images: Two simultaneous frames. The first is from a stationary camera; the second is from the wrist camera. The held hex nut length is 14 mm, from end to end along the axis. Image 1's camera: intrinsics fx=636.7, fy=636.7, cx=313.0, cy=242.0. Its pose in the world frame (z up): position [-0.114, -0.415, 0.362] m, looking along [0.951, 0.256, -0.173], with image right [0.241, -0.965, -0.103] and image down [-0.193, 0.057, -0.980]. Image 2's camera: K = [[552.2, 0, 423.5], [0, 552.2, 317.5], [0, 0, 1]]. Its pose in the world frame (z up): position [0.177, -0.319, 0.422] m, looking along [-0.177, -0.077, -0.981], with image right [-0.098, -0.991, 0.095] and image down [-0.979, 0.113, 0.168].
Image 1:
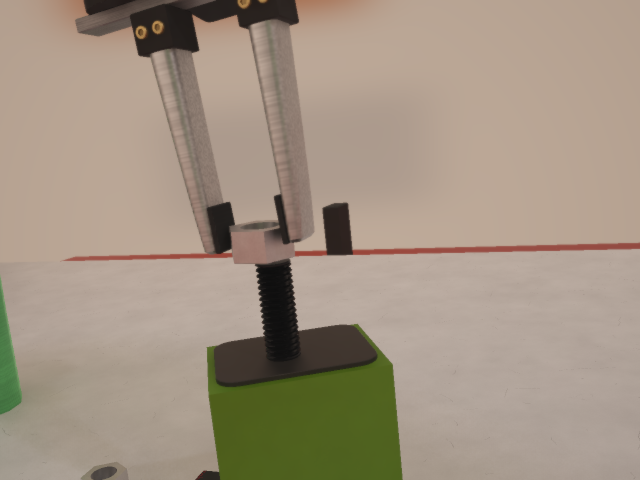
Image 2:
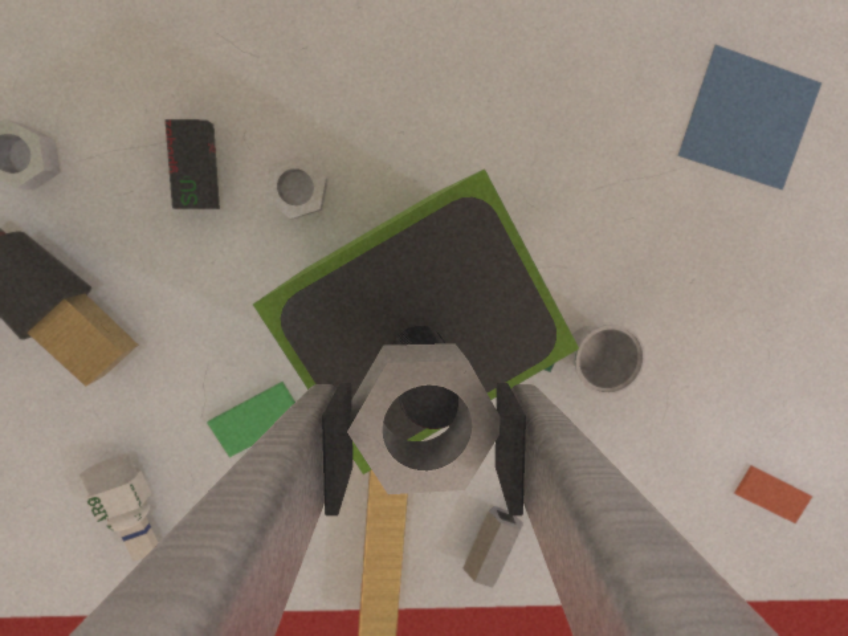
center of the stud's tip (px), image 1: (272, 261)
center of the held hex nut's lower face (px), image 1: (263, 256)
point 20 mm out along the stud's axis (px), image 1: (267, 215)
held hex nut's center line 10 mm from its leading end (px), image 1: (260, 234)
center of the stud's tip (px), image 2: (435, 395)
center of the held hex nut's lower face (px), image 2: (419, 403)
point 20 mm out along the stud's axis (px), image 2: (448, 430)
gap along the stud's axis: 2.2 mm
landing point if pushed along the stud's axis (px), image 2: (418, 400)
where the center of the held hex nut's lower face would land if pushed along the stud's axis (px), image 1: (263, 261)

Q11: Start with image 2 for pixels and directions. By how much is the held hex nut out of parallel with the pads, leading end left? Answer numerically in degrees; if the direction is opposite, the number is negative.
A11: +7

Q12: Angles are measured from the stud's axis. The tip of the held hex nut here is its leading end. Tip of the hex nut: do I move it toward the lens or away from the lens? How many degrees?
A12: Away from the lens, 2°

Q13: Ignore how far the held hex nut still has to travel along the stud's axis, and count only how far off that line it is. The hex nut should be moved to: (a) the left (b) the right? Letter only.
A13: b

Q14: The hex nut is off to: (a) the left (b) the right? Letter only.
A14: a

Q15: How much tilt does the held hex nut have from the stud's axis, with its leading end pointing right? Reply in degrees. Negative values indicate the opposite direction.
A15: -1
